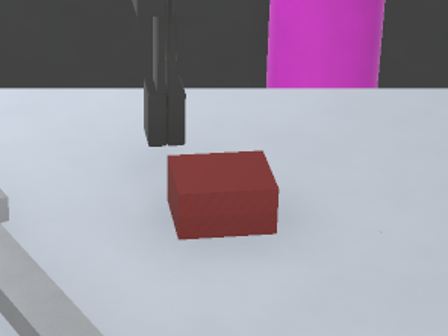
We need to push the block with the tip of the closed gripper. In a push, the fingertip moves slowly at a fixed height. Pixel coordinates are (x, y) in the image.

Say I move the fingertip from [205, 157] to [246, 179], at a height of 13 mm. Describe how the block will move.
It slides, and turns clockwise by about 15° (seen from above).
